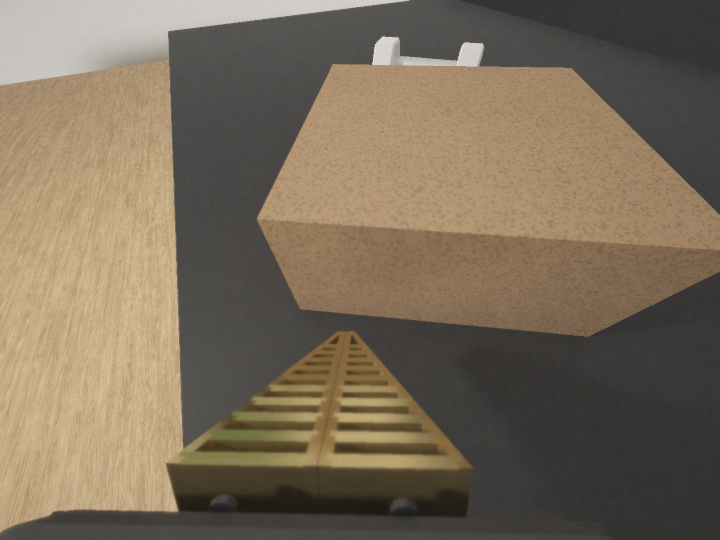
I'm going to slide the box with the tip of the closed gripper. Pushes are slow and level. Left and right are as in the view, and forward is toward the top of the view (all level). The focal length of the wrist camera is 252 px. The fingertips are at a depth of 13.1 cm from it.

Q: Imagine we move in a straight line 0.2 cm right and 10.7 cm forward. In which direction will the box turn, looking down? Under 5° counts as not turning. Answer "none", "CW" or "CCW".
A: CW

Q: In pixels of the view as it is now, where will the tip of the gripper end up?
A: [353, 205]

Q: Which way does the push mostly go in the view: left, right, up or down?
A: up

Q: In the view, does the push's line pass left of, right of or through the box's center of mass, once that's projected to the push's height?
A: Left of it

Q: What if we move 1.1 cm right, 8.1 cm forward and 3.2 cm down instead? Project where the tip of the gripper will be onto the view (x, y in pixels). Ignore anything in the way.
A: [365, 257]

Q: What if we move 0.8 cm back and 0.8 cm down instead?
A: [347, 364]

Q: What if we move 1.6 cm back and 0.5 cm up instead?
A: [345, 374]

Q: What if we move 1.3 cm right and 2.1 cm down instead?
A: [371, 355]
